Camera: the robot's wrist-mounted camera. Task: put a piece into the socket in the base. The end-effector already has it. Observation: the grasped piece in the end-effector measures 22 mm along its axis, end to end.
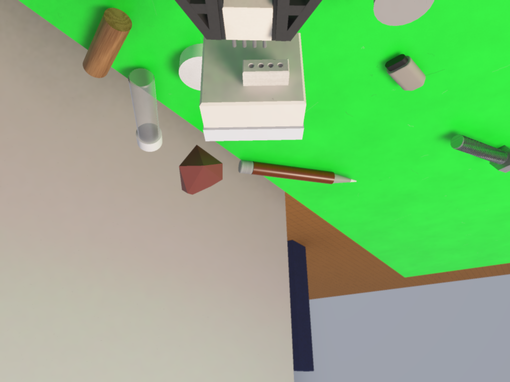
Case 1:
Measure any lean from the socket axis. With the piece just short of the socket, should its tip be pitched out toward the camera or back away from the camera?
Out toward the camera
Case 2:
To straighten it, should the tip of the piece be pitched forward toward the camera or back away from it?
The tip should be pitched forward toward the camera.
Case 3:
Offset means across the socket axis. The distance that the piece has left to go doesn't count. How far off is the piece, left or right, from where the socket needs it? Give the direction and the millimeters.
5.7 mm left
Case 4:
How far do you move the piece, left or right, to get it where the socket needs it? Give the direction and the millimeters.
5.7 mm right
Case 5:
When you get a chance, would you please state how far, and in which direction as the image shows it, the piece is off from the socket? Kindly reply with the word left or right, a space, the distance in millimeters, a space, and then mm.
left 5.7 mm
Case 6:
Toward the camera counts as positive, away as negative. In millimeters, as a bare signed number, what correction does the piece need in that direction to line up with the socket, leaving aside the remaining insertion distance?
2.2
